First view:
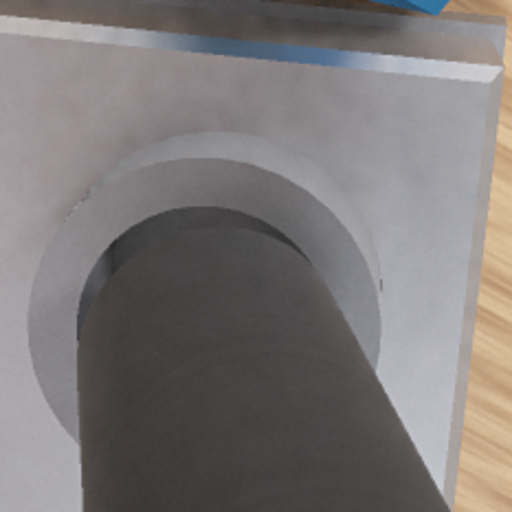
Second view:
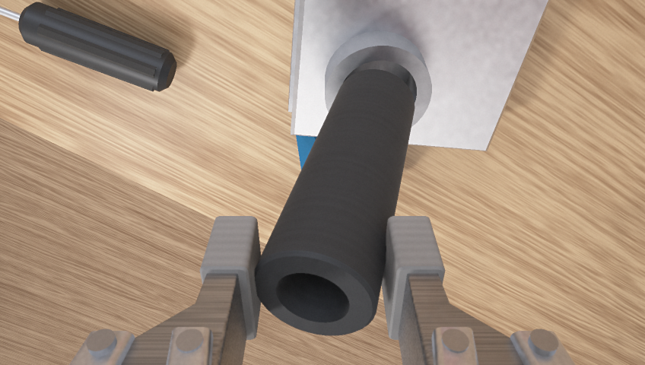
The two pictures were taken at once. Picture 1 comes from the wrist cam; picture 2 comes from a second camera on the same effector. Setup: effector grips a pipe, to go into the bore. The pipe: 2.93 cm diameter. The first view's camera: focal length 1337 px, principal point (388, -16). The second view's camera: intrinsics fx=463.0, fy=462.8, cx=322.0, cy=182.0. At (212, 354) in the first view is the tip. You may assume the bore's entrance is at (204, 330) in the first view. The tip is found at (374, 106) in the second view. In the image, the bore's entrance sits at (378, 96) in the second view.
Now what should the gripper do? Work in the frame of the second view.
Tilt the pipe's tail end 13° right and 5° to the far side, pivoting on its tip. Move the pipe 0.2 cm right. Then push it straight in.
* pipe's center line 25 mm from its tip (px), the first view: (244, 466)
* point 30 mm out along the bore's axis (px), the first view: (160, 451)
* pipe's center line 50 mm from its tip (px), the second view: (347, 189)
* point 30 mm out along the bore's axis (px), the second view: (386, 142)
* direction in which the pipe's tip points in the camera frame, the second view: [0.24, -0.61, 0.75]
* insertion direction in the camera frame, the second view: [0.00, -0.65, 0.76]
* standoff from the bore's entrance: 0.7 cm
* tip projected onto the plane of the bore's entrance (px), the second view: (373, 96)
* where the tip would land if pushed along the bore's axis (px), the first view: (220, 330)
